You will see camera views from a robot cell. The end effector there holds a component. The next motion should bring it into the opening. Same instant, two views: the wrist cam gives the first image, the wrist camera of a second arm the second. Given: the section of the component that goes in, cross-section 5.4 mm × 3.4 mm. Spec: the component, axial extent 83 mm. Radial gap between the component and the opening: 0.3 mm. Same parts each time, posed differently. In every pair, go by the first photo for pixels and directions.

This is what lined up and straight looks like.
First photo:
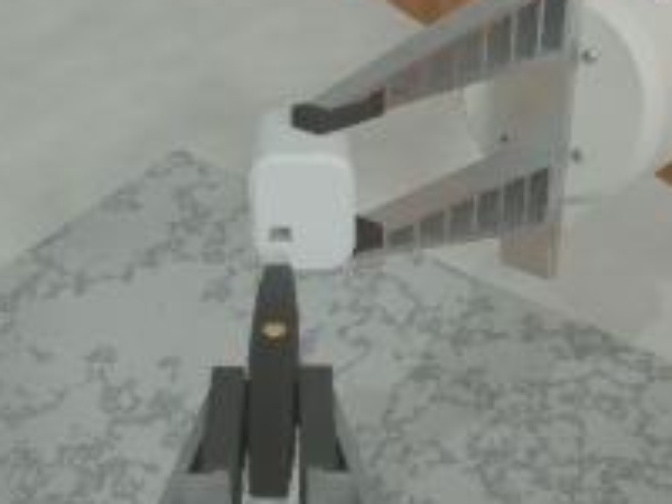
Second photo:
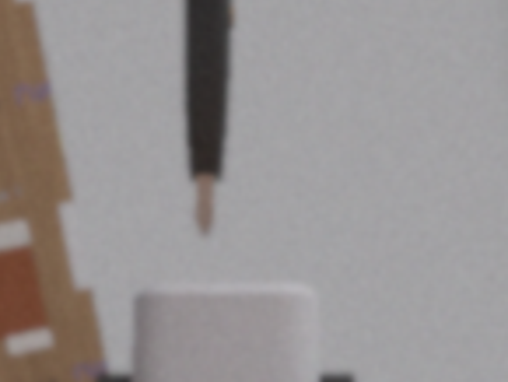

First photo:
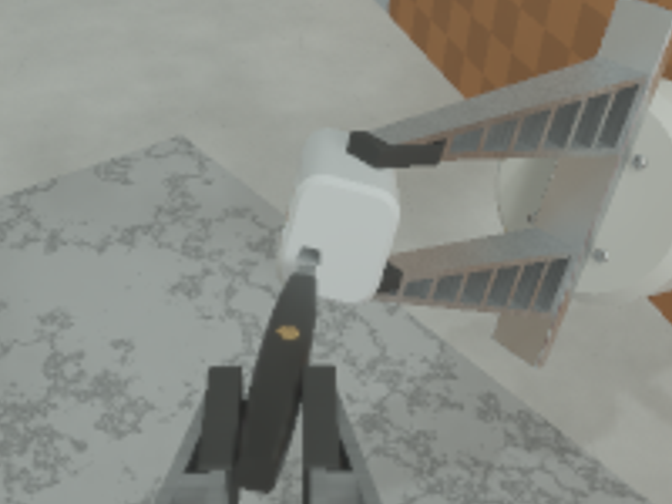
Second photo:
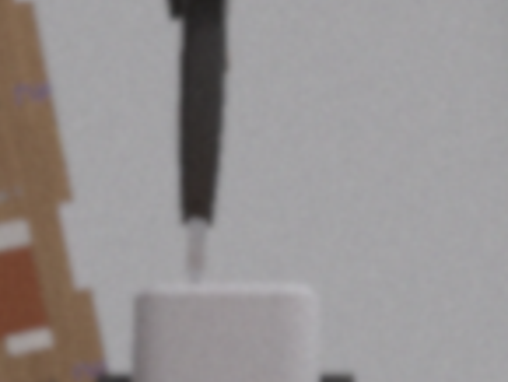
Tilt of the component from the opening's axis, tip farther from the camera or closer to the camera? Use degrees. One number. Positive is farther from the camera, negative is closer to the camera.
1

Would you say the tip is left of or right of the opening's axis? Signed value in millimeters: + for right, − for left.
0

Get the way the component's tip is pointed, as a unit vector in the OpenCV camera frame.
[0.12, -0.34, 0.93]
